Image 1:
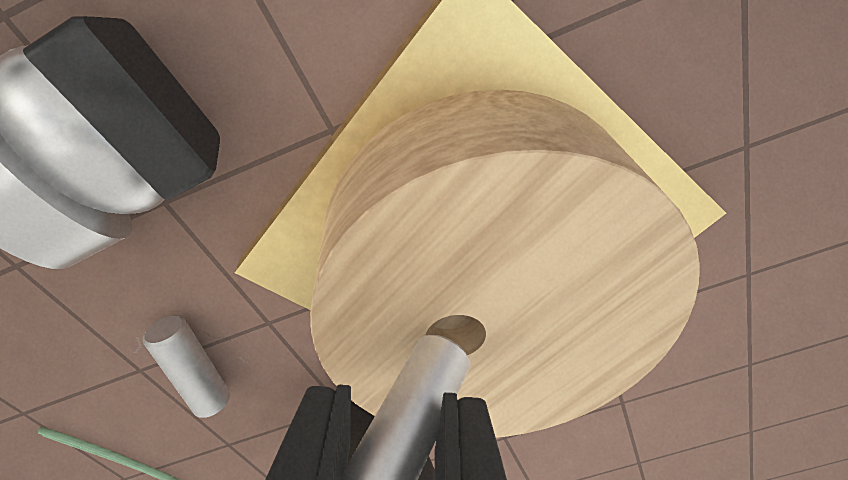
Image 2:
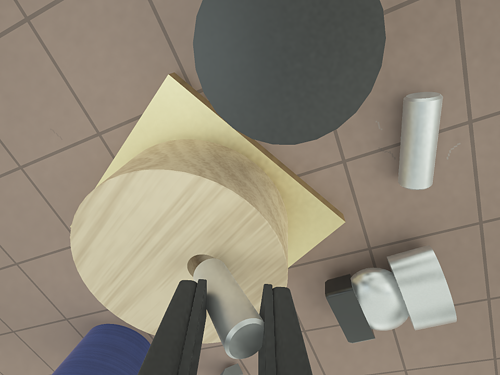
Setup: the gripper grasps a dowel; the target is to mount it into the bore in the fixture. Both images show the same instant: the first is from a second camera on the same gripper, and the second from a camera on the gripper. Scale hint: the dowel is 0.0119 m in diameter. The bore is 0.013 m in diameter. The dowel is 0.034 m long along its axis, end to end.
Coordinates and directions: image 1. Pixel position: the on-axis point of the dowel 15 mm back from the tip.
(412, 414)

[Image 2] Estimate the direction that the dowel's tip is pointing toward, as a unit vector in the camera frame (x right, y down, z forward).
[-0.41, -0.26, 0.88]

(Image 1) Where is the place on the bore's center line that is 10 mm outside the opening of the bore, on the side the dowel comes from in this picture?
(462, 375)

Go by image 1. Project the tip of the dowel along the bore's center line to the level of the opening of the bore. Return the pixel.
(443, 340)

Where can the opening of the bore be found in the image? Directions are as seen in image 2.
(204, 268)

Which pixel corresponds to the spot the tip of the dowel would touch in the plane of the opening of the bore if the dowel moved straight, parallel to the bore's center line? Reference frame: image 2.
(211, 267)

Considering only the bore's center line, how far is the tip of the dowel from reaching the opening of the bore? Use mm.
2.8 mm

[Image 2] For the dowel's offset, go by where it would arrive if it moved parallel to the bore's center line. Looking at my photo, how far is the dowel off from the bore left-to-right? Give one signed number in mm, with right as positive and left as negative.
+2.0 mm

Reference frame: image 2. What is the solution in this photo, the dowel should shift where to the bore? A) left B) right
A

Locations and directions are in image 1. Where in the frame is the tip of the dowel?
(445, 351)

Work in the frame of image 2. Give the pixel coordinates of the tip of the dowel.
(209, 272)

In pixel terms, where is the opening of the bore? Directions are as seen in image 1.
(455, 337)

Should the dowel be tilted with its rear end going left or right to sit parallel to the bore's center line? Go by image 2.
left

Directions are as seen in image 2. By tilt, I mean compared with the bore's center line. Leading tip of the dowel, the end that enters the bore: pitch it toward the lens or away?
Toward the lens

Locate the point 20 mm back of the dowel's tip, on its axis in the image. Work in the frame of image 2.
(229, 307)
